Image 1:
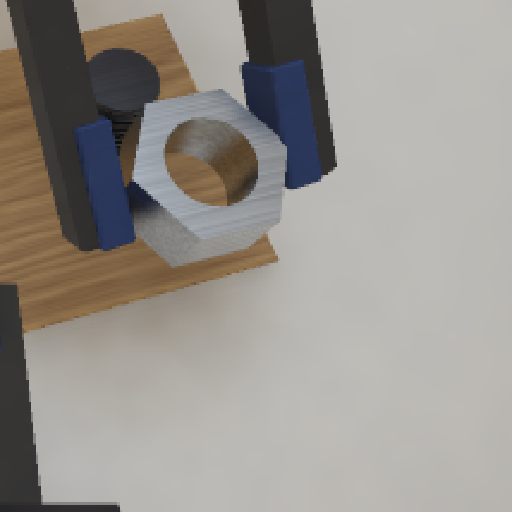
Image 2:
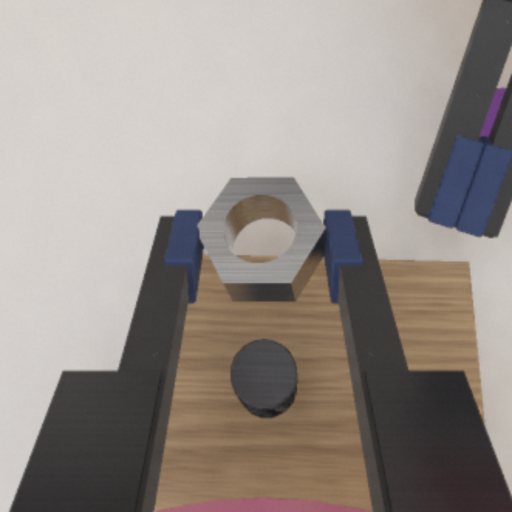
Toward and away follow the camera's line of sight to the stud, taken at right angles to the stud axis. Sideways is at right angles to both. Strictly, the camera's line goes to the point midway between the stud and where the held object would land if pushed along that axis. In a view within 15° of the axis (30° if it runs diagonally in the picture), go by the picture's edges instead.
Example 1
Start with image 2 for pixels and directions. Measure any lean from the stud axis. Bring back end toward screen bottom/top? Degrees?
Toward screen bottom, 3°

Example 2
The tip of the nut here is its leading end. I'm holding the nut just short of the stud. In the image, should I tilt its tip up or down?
Up

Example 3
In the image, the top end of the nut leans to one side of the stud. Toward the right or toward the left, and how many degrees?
Toward the left, 5°

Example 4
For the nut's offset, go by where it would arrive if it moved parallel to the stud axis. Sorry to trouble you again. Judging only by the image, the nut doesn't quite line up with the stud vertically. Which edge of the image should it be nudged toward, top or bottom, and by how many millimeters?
Bottom, 35.0 mm

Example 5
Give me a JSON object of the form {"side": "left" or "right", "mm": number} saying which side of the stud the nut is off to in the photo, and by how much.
{"side": "right", "mm": 1.0}
